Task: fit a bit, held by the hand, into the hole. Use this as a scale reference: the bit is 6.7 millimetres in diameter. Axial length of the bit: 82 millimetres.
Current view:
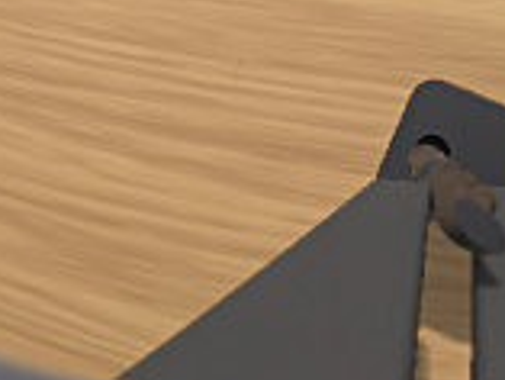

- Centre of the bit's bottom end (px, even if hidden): (424, 160)
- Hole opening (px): (432, 151)
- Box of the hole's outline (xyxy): [414, 134, 449, 168]
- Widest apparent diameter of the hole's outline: 35 px
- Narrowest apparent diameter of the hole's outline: 34 px
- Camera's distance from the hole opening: 17.5 cm

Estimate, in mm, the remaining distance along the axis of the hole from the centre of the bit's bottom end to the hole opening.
Hard to tell from nearly end-on: probably 13 to 32 mm. A side view would settle it.
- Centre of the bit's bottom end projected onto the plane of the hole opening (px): (431, 151)

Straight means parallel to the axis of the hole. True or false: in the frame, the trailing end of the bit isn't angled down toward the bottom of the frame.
True

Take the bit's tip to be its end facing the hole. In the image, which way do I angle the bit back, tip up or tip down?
Tip up
